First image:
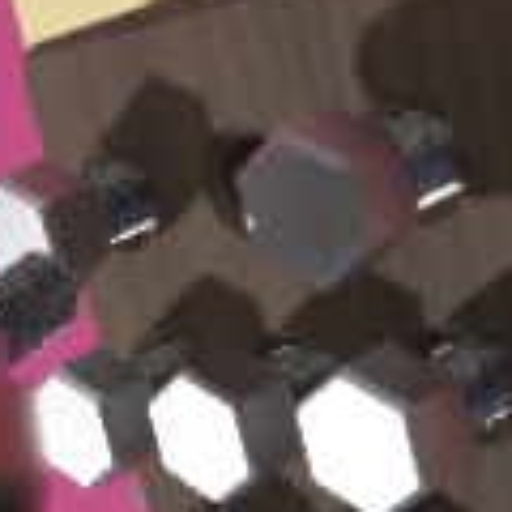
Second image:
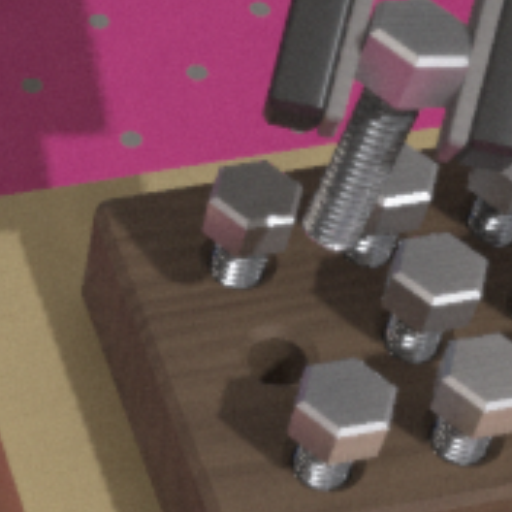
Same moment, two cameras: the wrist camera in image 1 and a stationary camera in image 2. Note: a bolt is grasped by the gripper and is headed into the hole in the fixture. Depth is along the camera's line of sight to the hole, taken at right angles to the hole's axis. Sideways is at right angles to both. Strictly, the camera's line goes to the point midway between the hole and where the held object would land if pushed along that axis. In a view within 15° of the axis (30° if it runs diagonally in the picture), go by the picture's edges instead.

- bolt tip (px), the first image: (50, 285)
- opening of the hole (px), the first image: (247, 182)
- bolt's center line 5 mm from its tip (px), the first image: (13, 312)
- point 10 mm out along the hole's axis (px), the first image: (175, 214)
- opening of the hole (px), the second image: (279, 355)
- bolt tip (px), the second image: (329, 230)
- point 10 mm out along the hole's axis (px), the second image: (293, 310)
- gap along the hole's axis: 26.2 mm
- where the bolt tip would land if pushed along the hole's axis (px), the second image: (289, 355)
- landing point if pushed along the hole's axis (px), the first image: (250, 197)
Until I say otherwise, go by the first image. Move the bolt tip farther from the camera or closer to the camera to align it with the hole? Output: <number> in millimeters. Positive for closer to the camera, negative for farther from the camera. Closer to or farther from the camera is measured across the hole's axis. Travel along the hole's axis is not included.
0.5
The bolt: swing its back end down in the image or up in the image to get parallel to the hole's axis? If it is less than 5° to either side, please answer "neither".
up
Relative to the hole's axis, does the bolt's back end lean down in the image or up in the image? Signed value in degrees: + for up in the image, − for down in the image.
-10
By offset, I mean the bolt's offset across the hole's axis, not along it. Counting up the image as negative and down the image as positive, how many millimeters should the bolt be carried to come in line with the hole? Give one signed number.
-1.4 mm
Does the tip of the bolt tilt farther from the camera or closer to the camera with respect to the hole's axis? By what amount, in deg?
1° farther
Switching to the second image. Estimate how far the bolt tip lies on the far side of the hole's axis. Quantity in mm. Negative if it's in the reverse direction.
0.6
